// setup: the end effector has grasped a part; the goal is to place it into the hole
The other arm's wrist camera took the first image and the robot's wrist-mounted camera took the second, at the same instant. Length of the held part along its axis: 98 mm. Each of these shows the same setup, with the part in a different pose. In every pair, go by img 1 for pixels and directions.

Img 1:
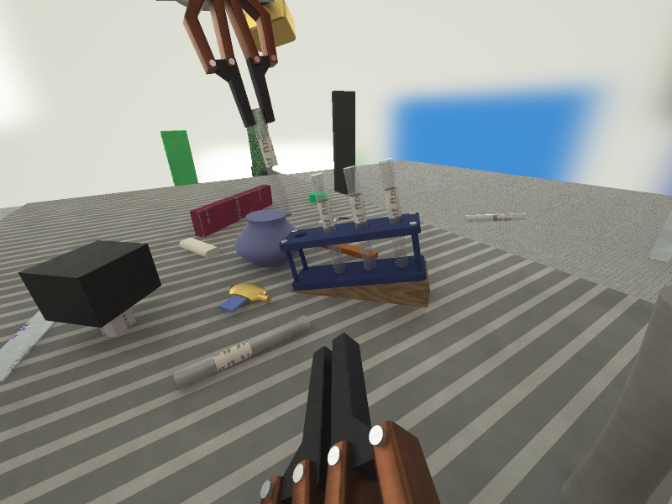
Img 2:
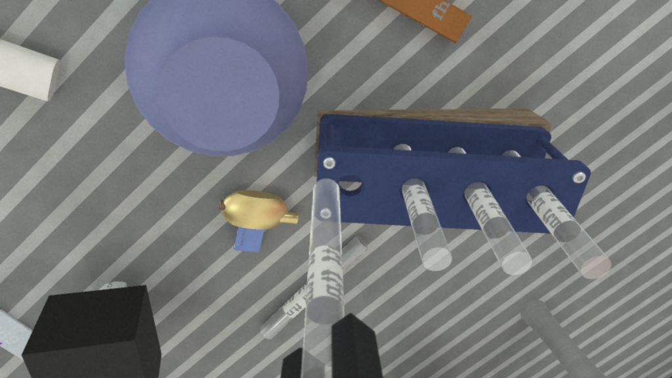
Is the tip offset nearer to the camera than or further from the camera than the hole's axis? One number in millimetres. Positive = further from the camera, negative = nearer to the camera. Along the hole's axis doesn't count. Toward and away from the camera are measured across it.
13.3

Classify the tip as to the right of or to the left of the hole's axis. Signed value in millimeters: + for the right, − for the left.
-7.2

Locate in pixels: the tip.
(287, 215)

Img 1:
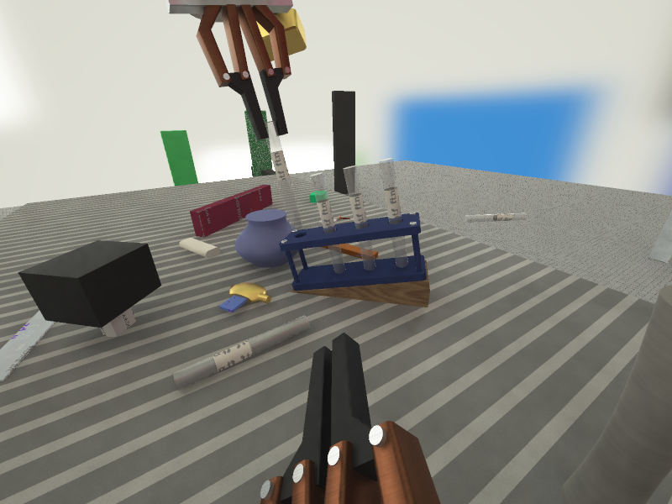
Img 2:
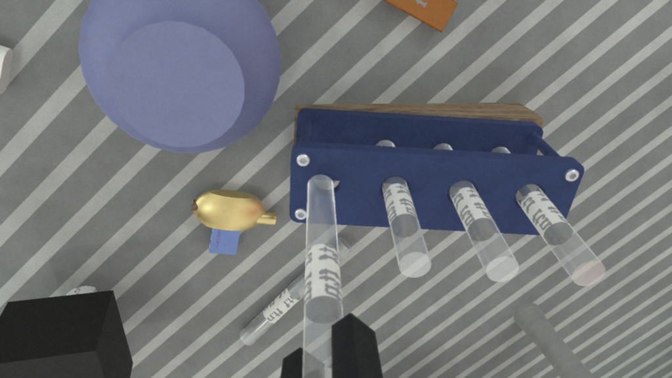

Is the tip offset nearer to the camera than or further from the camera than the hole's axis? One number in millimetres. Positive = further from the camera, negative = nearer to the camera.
4.7

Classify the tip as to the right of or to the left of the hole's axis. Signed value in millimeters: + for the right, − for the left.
-1.1

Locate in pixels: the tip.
(297, 227)

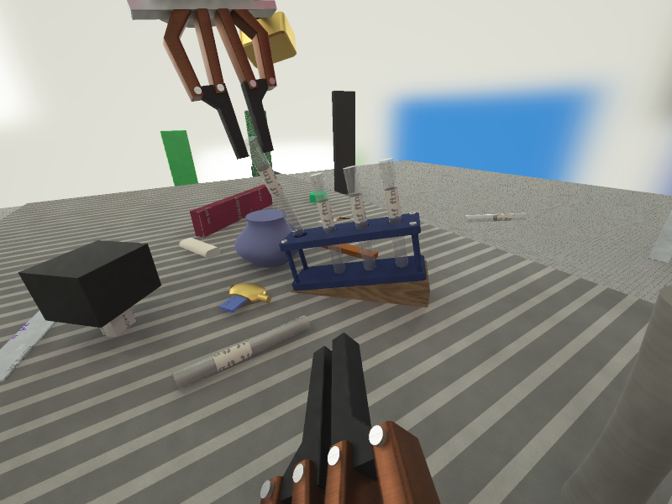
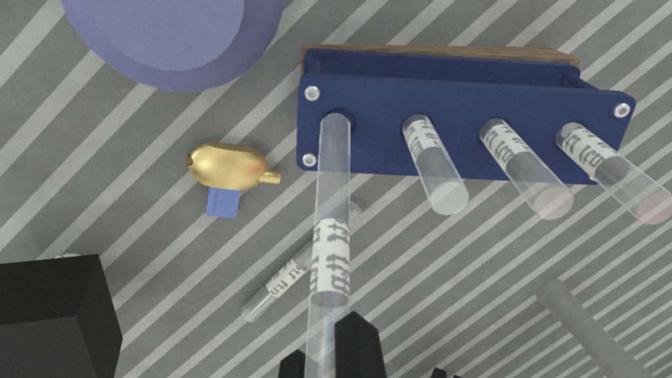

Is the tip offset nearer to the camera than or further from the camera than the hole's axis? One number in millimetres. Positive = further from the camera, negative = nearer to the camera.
2.0

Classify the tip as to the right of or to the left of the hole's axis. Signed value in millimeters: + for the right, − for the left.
-0.9

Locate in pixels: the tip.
(299, 232)
